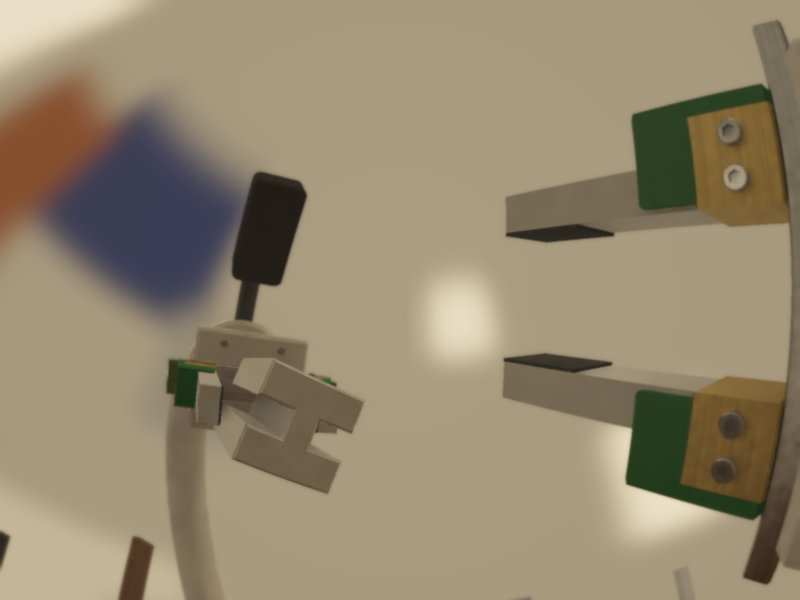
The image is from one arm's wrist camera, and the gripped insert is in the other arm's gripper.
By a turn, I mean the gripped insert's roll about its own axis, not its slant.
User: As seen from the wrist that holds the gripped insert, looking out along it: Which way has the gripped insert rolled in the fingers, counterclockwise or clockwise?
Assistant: counterclockwise
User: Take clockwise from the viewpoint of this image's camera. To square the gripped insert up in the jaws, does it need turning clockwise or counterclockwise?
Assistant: counterclockwise
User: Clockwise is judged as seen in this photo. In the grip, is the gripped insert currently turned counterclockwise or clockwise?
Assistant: clockwise
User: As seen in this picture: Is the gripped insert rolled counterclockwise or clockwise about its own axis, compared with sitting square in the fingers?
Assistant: clockwise
